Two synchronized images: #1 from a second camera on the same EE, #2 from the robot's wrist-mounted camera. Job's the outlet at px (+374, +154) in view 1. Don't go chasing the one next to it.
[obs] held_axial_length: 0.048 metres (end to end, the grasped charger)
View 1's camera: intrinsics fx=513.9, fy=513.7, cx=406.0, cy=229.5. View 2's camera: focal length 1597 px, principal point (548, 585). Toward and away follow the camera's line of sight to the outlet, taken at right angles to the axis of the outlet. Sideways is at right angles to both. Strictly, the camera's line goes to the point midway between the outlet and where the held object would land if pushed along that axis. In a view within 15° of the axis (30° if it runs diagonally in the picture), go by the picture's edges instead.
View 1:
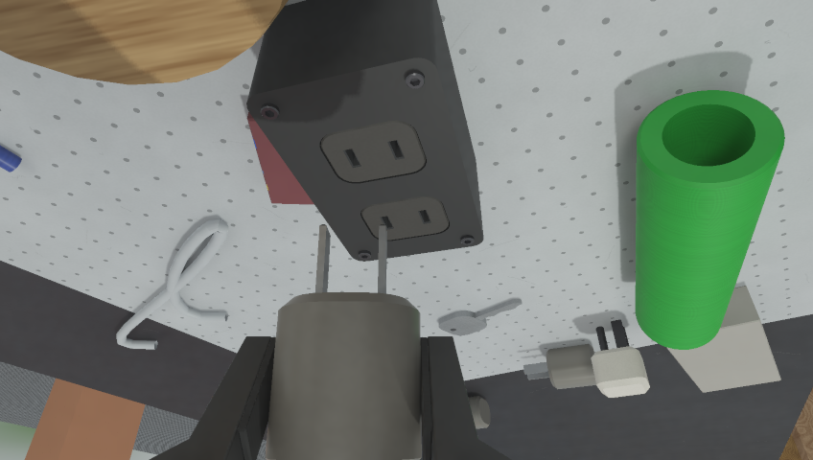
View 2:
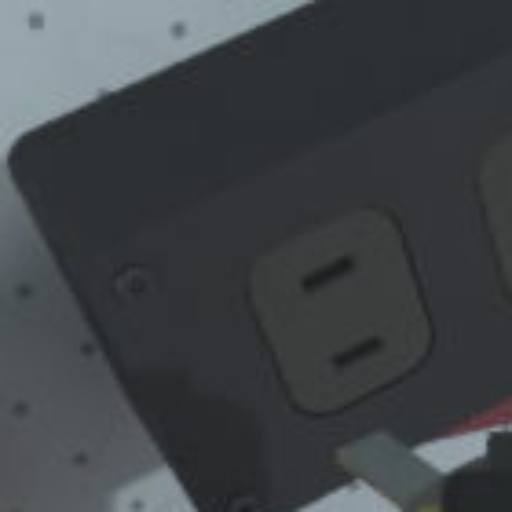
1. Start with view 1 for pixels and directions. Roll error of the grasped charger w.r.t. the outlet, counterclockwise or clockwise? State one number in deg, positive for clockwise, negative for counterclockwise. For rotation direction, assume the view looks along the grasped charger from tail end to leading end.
15
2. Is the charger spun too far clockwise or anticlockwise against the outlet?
clockwise
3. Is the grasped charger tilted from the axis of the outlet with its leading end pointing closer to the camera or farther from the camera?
Closer
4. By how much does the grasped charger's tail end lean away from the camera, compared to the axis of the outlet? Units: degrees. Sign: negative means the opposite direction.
13
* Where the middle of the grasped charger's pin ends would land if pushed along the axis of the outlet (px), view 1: (361, 122)
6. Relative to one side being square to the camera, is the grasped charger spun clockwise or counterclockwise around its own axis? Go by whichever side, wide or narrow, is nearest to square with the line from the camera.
Counterclockwise
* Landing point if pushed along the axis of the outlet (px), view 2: (255, 353)
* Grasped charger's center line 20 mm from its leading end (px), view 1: (350, 319)
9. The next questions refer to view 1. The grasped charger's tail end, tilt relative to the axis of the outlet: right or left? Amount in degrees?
1° right
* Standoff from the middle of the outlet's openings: 33.0 mm
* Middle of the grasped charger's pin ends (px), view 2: (360, 491)
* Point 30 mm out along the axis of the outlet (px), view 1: (369, 246)
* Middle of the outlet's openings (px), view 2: (344, 314)
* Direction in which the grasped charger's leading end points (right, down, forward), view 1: [0.00, -0.93, 0.36]
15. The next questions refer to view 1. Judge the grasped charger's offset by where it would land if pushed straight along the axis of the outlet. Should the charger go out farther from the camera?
Yes
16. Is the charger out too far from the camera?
No
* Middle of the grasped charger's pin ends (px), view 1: (354, 229)
